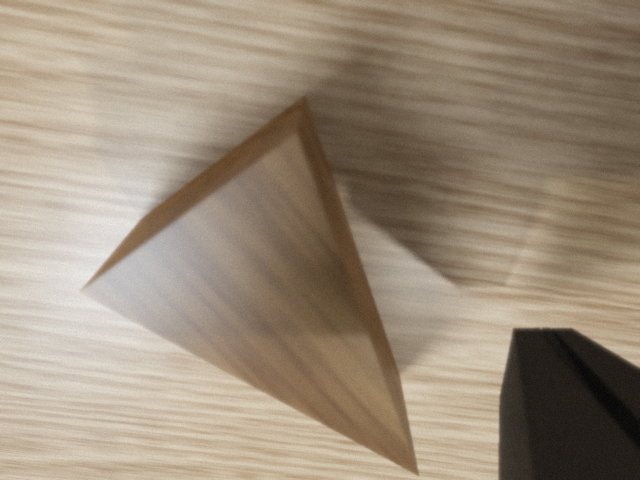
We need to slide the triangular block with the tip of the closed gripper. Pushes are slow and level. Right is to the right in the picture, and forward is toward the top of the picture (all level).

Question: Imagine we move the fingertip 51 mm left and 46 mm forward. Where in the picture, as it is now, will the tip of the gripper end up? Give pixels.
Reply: (263, 127)

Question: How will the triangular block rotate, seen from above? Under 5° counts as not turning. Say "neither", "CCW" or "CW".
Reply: CCW
